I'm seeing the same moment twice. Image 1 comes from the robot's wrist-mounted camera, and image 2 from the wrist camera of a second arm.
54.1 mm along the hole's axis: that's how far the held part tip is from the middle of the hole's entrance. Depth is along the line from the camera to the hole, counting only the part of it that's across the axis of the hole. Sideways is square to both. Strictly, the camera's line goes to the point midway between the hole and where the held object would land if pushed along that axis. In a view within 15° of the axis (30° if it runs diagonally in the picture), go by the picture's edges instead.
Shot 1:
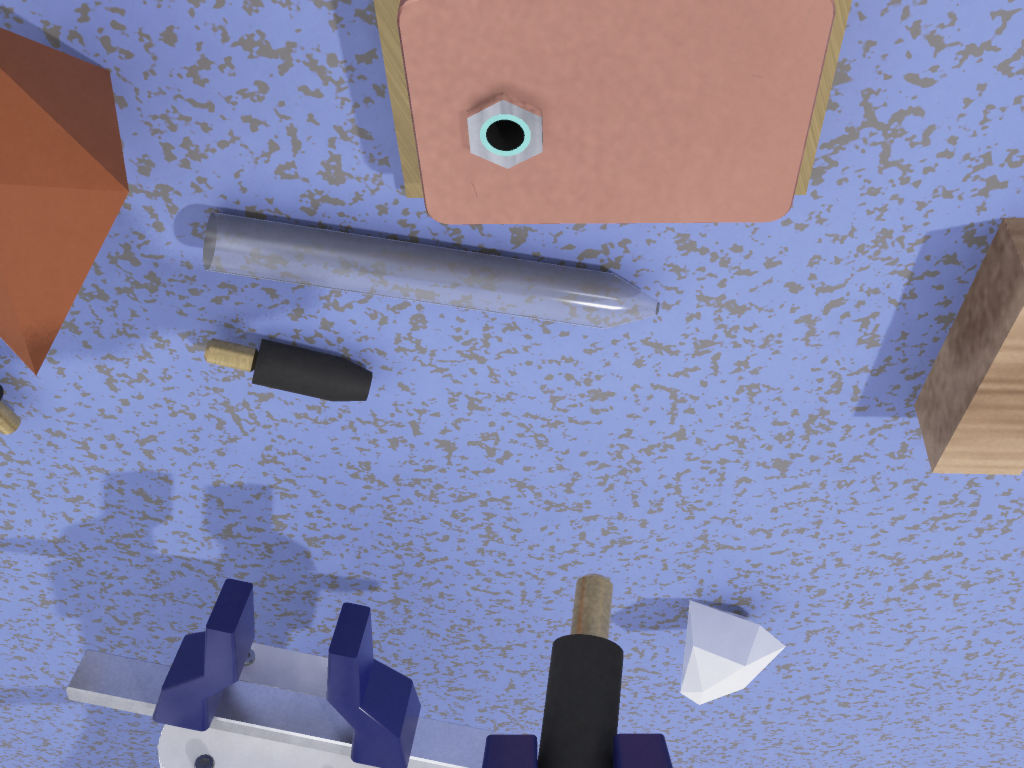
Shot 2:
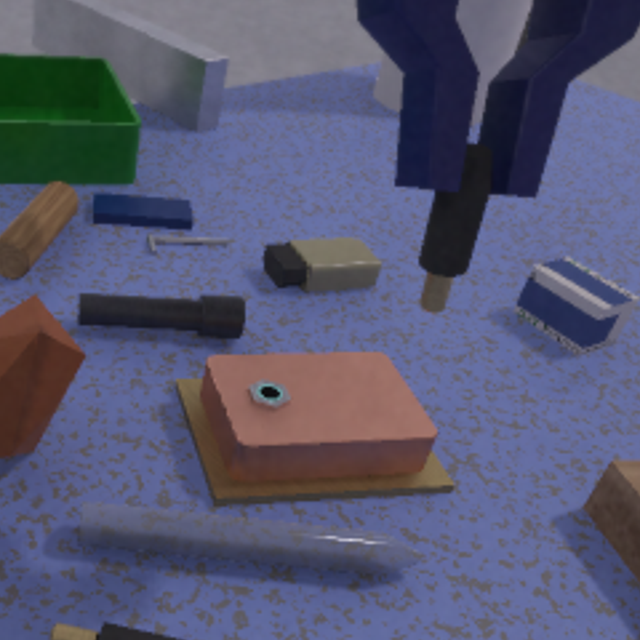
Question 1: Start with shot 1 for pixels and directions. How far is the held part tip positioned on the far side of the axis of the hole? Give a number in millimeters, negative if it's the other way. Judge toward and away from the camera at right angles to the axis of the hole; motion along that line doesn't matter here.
38.6
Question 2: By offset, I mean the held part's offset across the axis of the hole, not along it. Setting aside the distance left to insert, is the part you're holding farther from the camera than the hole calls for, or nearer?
Farther
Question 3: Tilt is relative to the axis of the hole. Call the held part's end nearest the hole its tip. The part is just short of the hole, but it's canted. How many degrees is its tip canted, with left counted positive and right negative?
-6.0°
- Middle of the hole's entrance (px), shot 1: (505, 135)
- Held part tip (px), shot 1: (595, 579)
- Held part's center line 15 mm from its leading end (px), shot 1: (585, 676)
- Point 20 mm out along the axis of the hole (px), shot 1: (498, 225)
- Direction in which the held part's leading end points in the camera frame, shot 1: [0.15, -0.78, 0.61]
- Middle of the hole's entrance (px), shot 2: (269, 392)
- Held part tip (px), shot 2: (431, 308)
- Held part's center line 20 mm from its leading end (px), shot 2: (453, 225)
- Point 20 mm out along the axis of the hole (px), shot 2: (284, 335)
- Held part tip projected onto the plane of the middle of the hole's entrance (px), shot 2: (364, 485)
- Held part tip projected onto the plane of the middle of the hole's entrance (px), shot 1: (592, 310)
